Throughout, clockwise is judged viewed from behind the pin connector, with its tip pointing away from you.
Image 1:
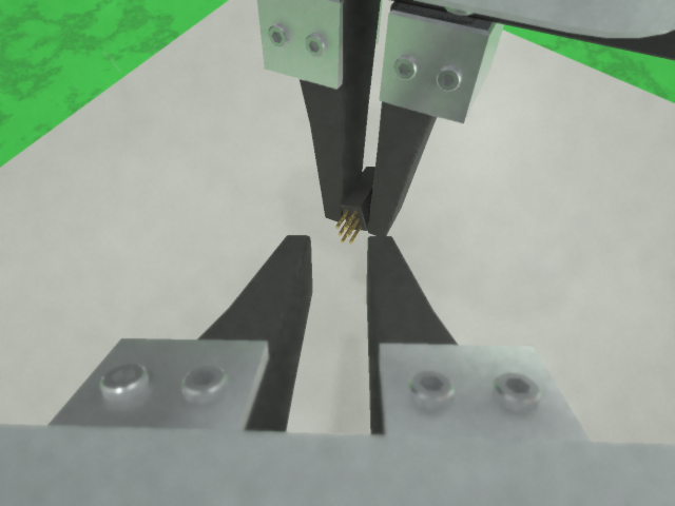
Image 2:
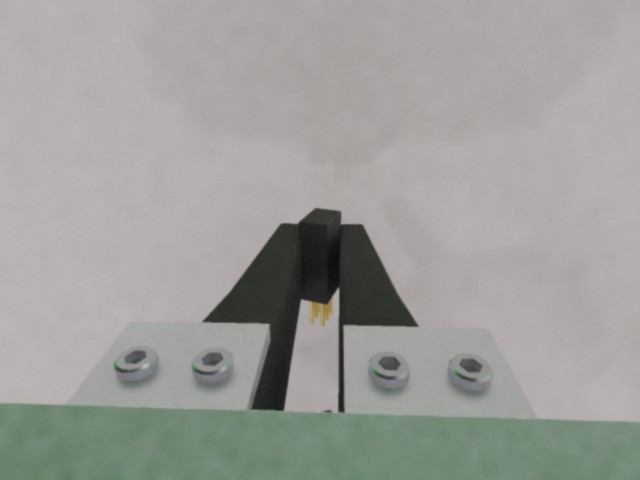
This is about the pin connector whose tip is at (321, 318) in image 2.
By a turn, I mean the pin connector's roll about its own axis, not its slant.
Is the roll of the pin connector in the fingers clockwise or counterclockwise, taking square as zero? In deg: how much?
Clockwise, 18.7°
